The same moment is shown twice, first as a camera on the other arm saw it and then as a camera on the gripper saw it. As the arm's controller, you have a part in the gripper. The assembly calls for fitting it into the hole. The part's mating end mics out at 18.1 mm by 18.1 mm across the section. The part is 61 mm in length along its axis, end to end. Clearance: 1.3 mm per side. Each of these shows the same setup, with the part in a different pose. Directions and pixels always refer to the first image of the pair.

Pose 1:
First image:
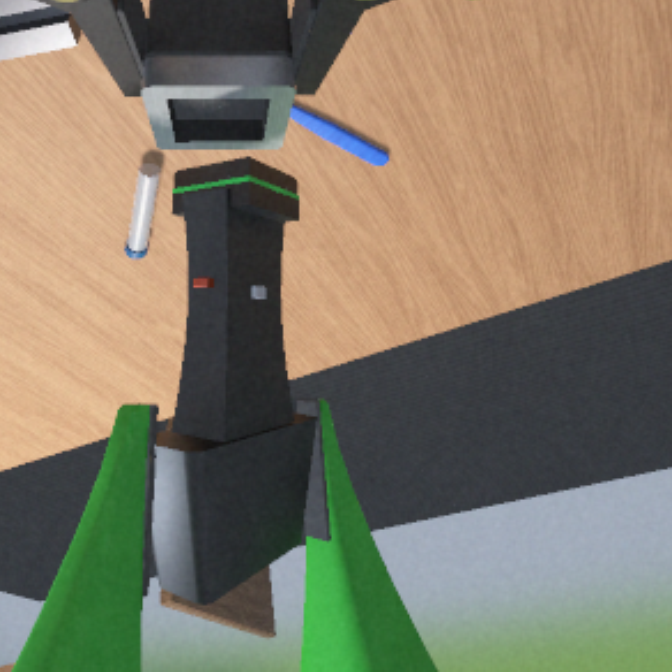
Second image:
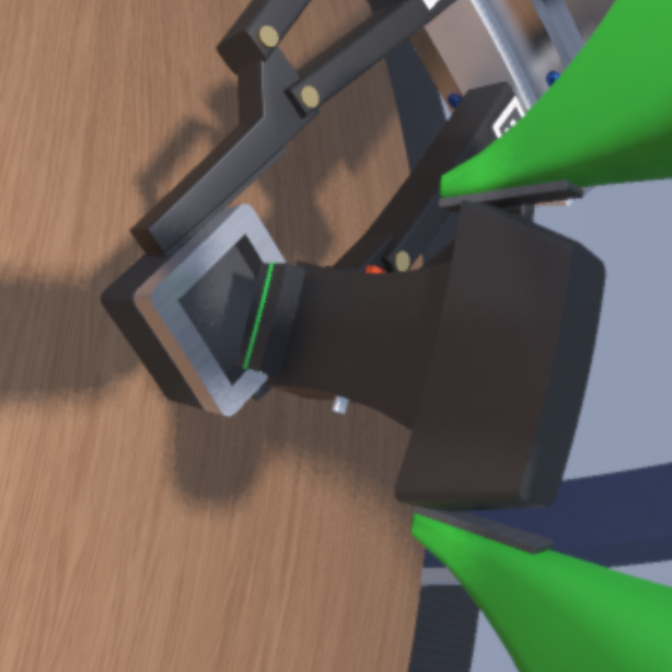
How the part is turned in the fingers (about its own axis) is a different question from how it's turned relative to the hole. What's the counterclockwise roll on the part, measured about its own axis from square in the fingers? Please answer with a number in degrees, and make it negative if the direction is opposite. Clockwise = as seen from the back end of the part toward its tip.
-11.1

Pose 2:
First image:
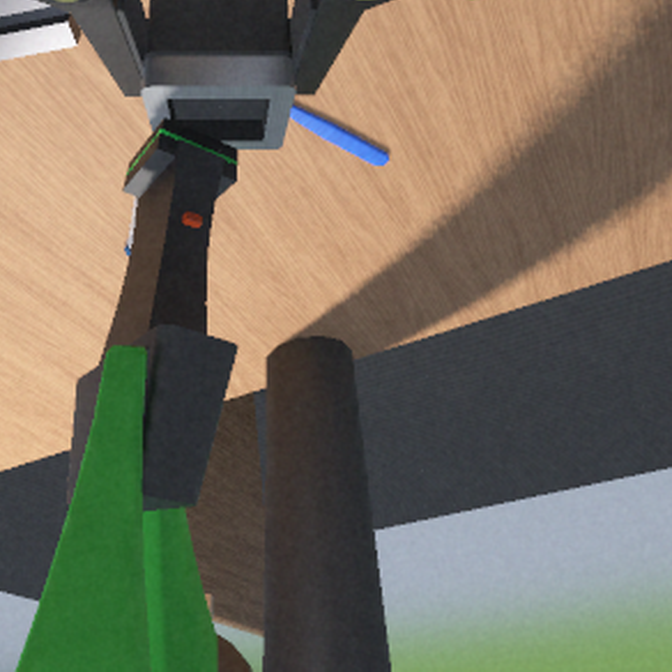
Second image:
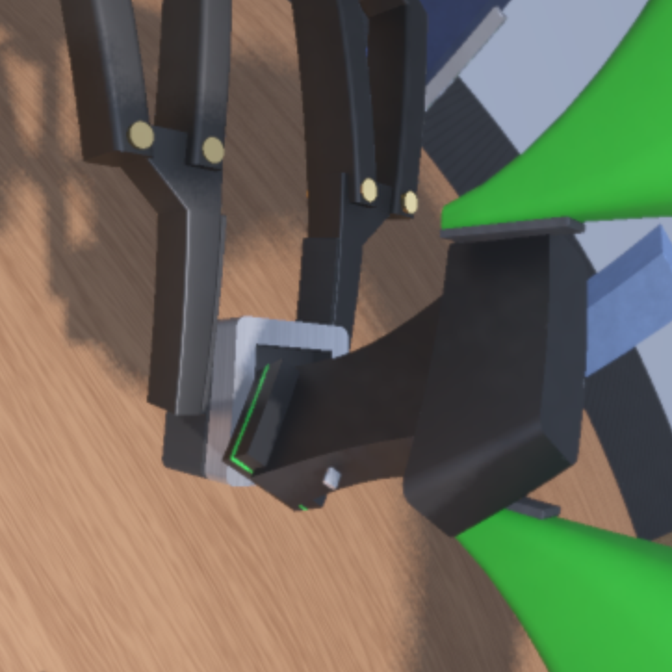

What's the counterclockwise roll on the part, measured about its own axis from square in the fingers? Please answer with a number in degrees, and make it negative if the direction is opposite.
-29.4

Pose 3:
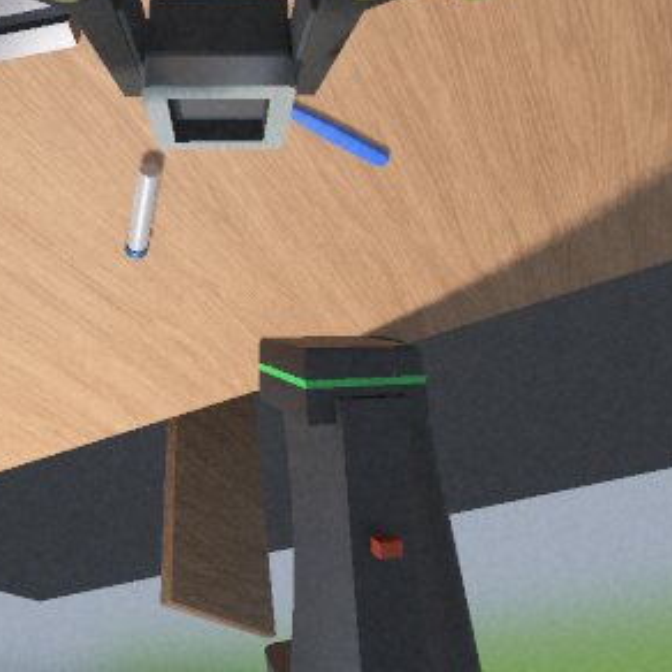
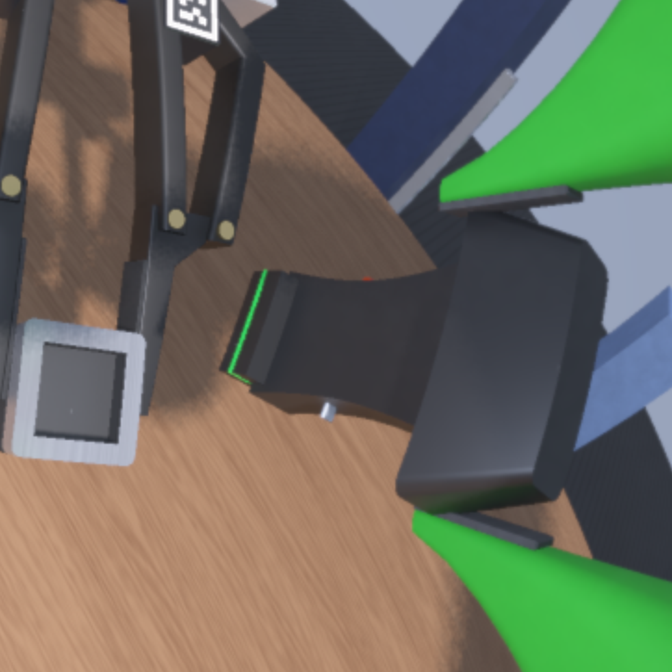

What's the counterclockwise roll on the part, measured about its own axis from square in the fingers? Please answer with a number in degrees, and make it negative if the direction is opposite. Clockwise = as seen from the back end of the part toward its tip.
-19.5

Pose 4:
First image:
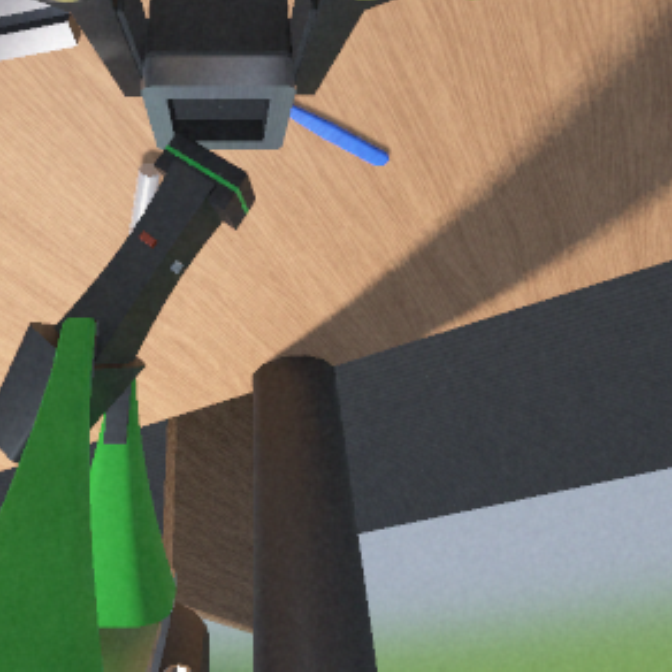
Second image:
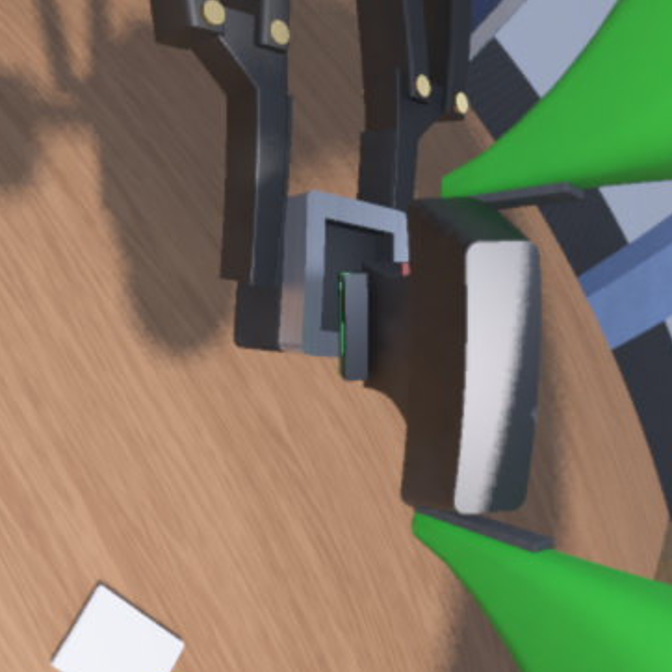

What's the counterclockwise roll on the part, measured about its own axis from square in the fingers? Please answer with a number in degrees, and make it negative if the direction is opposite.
+6.1

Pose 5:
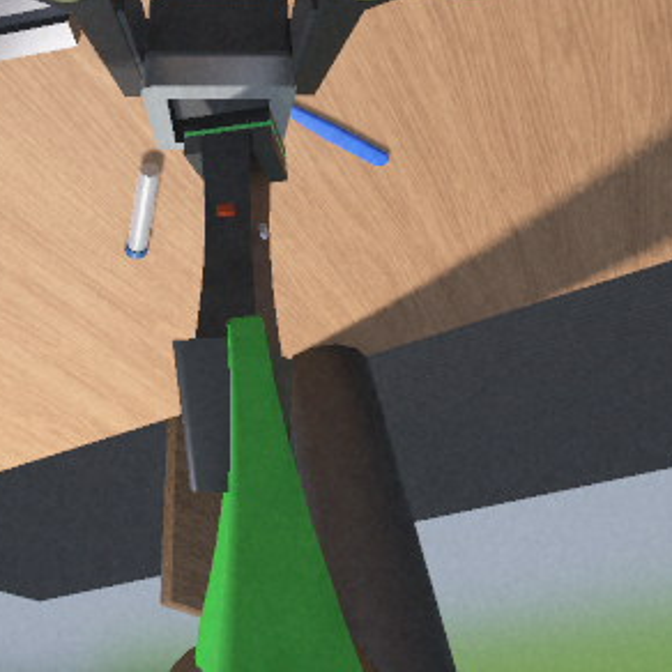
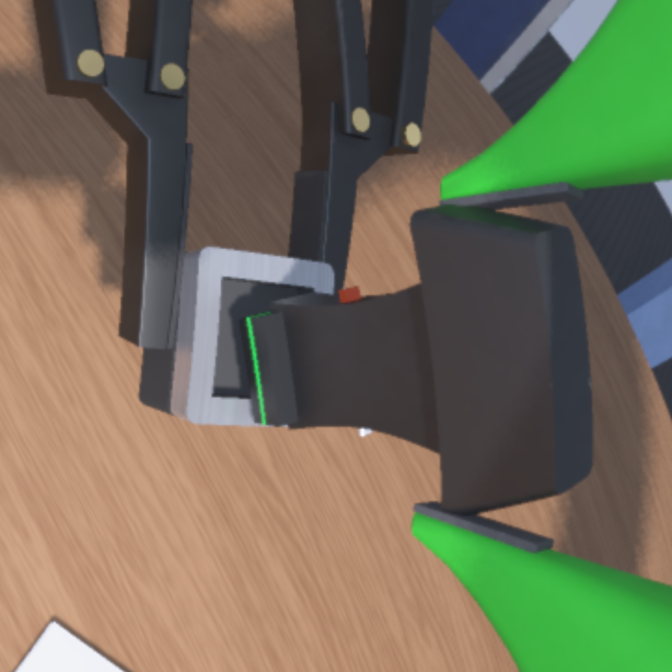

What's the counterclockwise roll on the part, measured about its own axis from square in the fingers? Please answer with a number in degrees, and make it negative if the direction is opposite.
+15.3
